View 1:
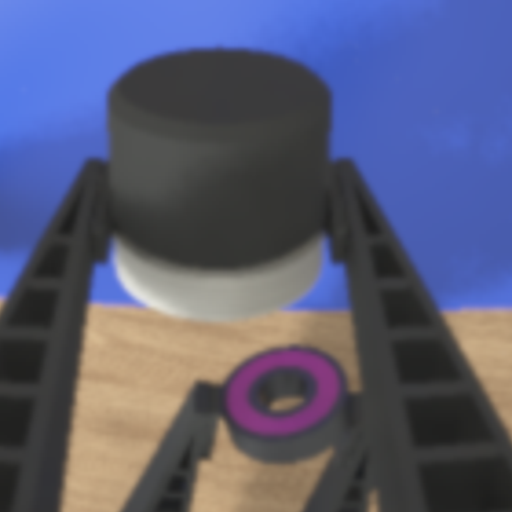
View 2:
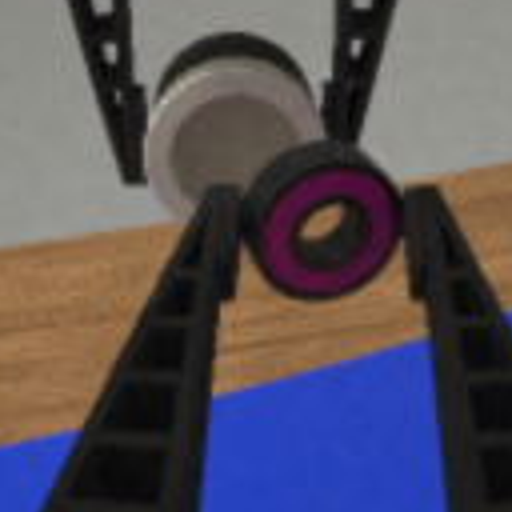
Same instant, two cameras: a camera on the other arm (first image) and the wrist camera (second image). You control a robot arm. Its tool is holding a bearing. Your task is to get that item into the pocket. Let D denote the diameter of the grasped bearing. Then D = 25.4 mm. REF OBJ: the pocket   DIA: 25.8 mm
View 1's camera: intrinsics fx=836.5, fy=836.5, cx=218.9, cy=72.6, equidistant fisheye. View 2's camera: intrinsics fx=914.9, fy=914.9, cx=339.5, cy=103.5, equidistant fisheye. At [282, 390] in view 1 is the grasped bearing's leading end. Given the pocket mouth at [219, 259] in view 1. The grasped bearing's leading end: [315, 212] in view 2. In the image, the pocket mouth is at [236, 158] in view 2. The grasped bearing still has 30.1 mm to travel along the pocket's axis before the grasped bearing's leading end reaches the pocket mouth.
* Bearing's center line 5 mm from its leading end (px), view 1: [286, 407]
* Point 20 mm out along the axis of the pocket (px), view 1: [219, 346]
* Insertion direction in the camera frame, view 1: [0.00, -0.93, -0.37]
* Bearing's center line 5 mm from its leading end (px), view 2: [325, 226]
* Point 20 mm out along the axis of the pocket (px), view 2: [239, 199]
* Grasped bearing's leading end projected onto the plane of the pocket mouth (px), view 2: [299, 148]
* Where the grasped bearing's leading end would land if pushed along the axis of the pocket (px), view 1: [289, 264]
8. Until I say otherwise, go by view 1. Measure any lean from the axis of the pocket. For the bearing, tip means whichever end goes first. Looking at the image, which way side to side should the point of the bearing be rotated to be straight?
Right
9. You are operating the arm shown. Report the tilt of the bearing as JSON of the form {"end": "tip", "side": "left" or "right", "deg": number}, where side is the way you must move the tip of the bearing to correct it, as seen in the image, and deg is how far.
{"end": "tip", "side": "right", "deg": 12}
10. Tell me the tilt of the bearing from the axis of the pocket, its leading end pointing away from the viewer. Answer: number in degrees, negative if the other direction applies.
-5
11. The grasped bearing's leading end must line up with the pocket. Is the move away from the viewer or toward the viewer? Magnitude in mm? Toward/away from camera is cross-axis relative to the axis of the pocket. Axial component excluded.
1.1 mm away
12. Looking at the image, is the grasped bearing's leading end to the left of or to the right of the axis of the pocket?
Right
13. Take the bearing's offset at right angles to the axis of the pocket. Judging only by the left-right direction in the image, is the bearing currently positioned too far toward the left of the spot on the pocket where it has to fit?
No
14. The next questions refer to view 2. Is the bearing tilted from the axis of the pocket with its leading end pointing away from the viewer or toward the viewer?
Toward
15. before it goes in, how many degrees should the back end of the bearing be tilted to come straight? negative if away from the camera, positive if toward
+6°
